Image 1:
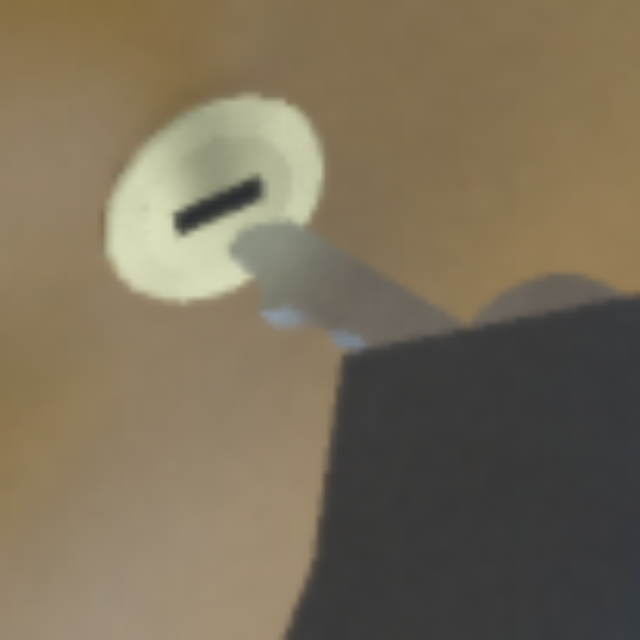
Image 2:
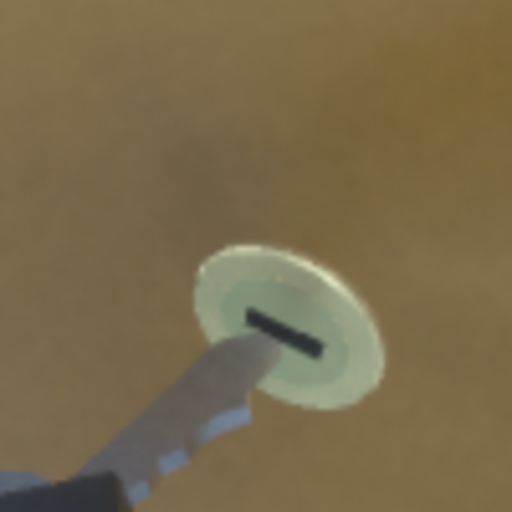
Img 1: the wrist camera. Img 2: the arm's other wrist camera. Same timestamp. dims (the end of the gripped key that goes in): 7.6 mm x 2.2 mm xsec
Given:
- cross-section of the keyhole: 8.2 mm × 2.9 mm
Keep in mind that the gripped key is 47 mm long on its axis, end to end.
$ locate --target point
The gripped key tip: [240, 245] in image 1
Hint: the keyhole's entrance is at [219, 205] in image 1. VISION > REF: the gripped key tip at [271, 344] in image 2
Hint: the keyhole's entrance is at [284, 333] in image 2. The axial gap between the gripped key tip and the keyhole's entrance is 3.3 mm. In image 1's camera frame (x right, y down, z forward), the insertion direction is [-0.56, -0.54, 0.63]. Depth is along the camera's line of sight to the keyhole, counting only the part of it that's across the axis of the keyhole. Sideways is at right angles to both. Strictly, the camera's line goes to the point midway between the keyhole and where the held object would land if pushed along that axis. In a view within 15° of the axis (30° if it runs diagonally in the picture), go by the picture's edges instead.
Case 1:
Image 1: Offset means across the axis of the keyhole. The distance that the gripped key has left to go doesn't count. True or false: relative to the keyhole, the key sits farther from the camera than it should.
True
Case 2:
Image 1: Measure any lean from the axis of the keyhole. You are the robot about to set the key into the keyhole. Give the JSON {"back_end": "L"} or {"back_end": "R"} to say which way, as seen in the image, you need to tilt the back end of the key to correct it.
{"back_end": "L"}
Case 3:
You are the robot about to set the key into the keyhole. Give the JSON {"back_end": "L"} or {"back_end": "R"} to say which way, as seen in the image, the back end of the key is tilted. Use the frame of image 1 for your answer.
{"back_end": "R"}
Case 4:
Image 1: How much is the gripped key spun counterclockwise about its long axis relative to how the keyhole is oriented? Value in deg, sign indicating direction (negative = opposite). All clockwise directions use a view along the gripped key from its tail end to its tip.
17.8
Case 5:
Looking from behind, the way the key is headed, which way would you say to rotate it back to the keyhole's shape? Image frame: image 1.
Clockwise.
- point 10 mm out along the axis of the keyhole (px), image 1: [275, 278]
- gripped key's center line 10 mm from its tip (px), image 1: [318, 295]
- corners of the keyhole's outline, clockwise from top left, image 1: [171, 212], [261, 173], [265, 198], [177, 237]
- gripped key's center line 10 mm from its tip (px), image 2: [199, 414]
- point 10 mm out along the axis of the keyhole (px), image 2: [234, 405]
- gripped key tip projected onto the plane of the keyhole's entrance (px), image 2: [287, 320]
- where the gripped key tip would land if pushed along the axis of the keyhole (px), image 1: [222, 222]
